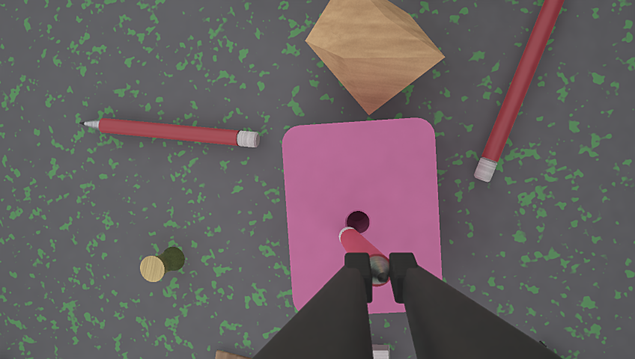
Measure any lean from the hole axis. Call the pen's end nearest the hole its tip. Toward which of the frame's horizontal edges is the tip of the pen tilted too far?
Toward the bottom edge
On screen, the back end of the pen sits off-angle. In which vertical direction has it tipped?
Up
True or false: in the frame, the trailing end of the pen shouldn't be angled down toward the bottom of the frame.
False
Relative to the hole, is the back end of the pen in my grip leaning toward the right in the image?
Yes
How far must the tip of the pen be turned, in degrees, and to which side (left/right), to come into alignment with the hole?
3.9 degrees, right
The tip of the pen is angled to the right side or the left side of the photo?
It is angled to the left side.
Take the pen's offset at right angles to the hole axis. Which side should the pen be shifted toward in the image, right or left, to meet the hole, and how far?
Right, 5 mm
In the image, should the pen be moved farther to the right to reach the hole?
Yes
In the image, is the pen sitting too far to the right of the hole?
No
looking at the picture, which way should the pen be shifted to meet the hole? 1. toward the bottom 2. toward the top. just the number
2
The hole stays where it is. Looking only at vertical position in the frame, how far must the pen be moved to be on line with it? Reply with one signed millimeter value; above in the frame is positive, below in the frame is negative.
+6 mm
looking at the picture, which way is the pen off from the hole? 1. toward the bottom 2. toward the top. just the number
1
